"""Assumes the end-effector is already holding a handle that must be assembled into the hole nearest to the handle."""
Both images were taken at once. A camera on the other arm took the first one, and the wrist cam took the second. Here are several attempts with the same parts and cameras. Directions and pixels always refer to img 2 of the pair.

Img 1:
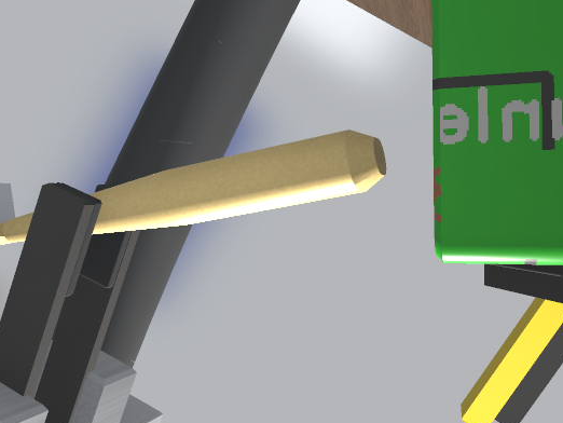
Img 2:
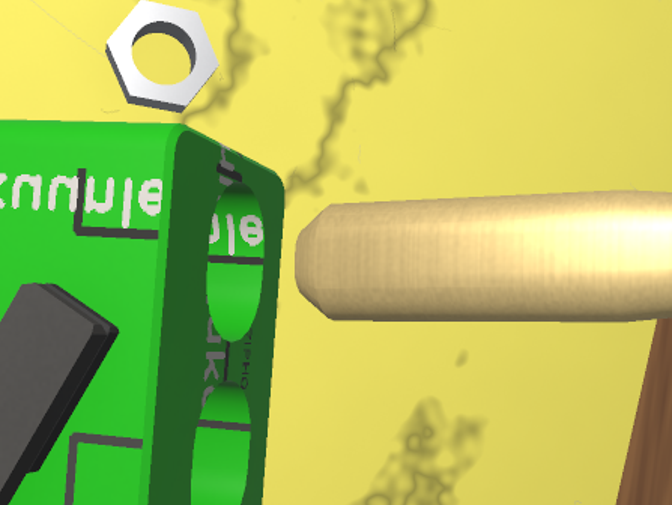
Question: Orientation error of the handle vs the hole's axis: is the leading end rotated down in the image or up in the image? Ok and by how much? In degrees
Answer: Down, 4 degrees
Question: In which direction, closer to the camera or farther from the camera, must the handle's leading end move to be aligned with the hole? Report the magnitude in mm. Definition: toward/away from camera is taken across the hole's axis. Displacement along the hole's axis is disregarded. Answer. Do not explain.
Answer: Farther, 5.4 mm
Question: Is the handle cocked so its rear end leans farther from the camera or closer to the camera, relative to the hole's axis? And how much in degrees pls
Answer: Closer, 9 degrees

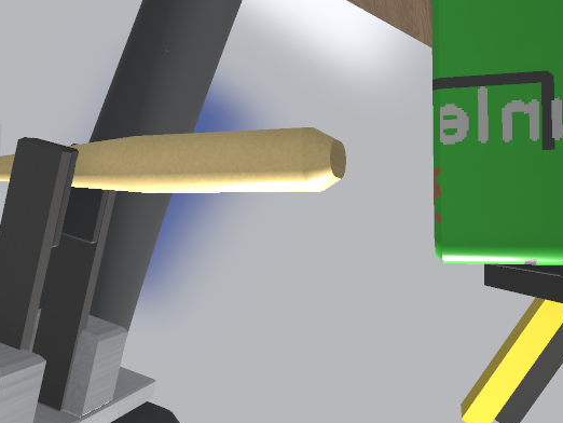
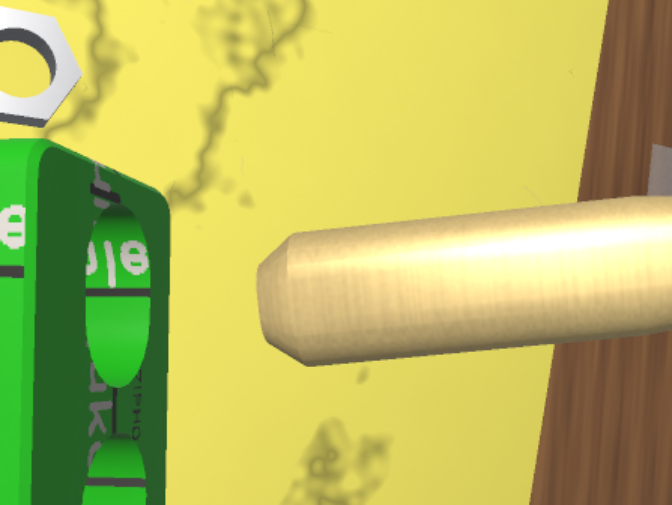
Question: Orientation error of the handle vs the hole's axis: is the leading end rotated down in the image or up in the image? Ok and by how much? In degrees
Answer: Down, 6 degrees
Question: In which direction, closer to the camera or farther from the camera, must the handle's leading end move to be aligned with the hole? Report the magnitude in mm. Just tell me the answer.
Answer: Farther, 5.8 mm
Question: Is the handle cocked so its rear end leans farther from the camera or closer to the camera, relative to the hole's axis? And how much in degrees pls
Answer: Farther, 1 degree

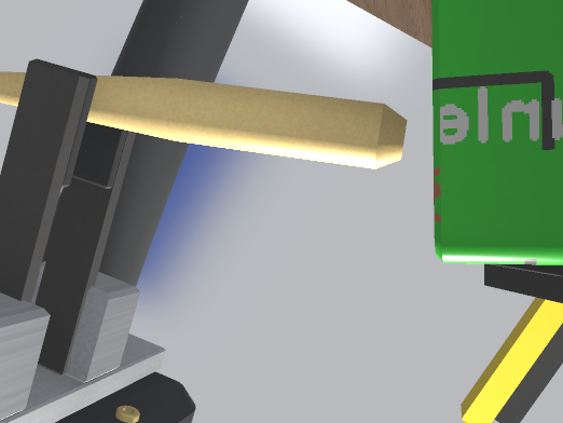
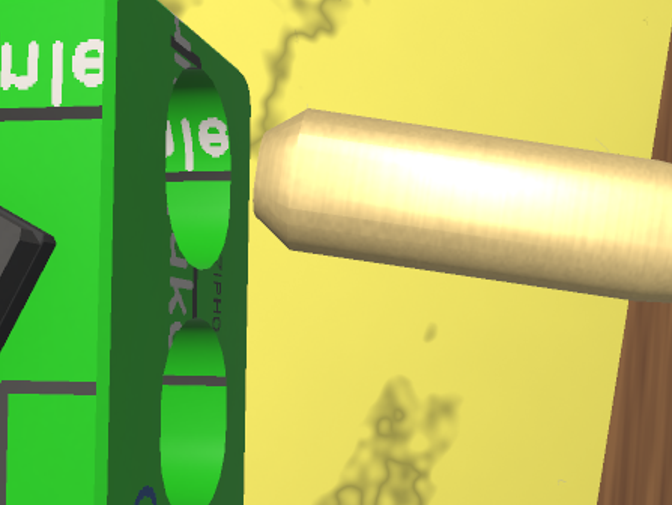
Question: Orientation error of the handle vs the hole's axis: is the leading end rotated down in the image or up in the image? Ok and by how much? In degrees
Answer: Up, 9 degrees
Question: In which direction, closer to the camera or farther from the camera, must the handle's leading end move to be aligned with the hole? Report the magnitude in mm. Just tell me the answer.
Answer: Farther, 3.1 mm
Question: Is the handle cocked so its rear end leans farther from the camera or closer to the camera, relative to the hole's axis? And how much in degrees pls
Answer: Farther, 8 degrees

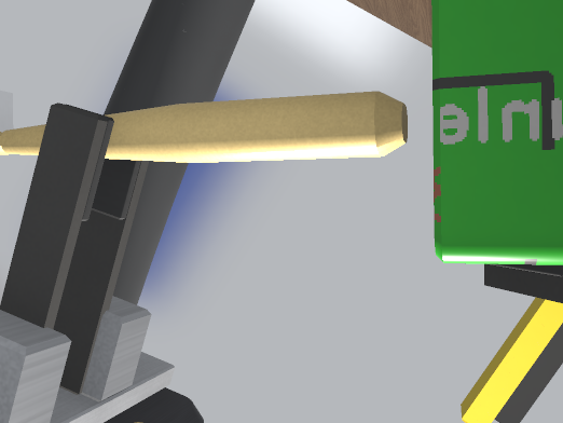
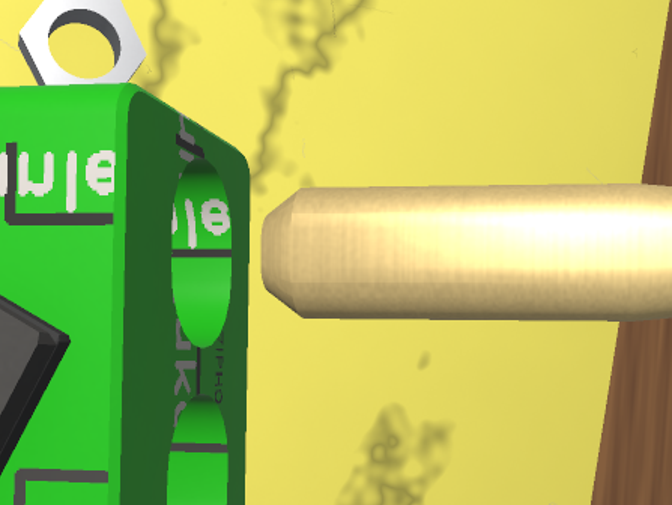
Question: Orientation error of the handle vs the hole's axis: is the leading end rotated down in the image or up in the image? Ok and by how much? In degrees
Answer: 0 degrees
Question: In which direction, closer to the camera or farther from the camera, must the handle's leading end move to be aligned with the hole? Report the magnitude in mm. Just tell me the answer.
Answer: 0.0 mm
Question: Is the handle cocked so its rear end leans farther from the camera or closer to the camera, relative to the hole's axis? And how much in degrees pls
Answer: 0 degrees

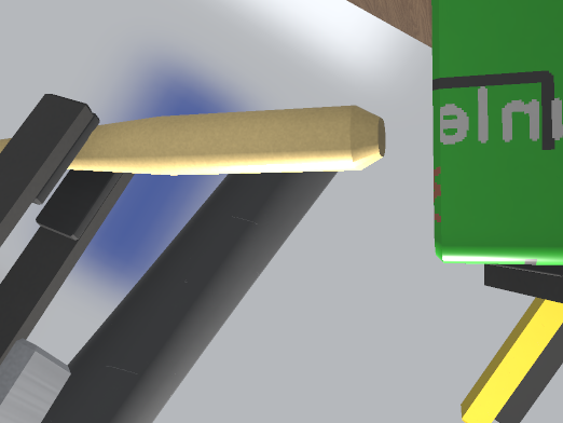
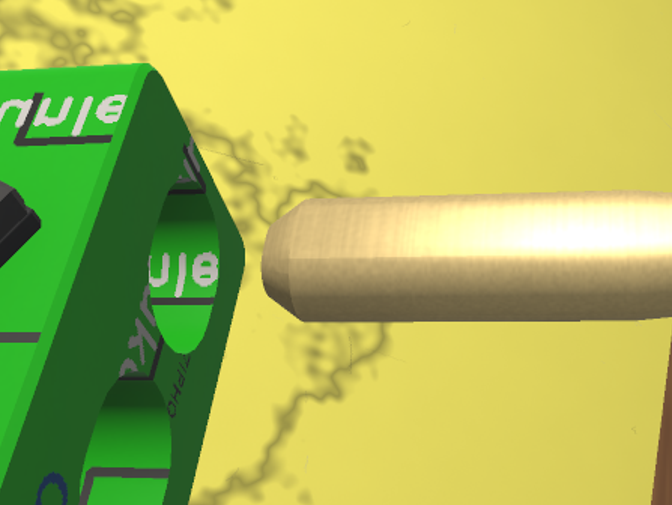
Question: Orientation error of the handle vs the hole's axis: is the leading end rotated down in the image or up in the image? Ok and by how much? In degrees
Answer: 0 degrees
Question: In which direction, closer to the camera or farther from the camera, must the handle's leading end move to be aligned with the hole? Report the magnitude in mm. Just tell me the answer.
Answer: Farther, 2.6 mm
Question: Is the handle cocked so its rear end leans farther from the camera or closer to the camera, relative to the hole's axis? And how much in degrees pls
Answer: 0 degrees
